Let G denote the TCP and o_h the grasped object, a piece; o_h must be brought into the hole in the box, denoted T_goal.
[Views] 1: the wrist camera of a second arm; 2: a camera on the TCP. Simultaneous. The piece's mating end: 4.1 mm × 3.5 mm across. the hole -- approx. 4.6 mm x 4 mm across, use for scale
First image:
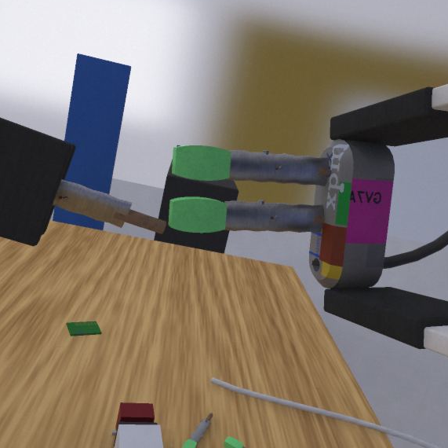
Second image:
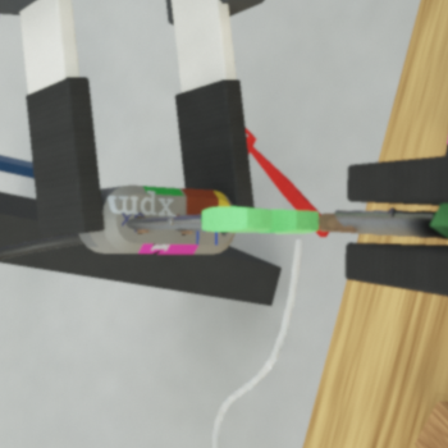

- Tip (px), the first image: (164, 227)
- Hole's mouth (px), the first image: (316, 264)
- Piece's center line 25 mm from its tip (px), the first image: (68, 195)
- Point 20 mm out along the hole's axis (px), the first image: (253, 264)
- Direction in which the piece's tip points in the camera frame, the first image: [0.90, 0.33, 0.30]
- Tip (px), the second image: (324, 221)
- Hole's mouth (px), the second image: (224, 226)
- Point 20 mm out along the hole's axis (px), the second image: (274, 225)
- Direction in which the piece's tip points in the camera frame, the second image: [-0.31, 0.03, 0.95]
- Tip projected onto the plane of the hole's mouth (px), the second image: (195, 225)
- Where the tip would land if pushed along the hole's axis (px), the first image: (319, 231)
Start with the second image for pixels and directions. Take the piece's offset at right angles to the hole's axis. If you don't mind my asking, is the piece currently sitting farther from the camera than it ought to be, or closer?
closer
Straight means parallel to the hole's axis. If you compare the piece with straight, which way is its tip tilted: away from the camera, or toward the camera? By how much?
Away from the camera, 16.6 degrees
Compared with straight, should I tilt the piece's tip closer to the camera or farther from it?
Closer to the camera.
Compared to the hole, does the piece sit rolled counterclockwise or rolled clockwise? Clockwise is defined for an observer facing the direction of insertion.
Clockwise
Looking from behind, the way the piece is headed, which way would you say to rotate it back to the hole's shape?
Counterclockwise.
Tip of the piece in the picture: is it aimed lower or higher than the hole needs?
higher
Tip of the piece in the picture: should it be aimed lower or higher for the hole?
lower
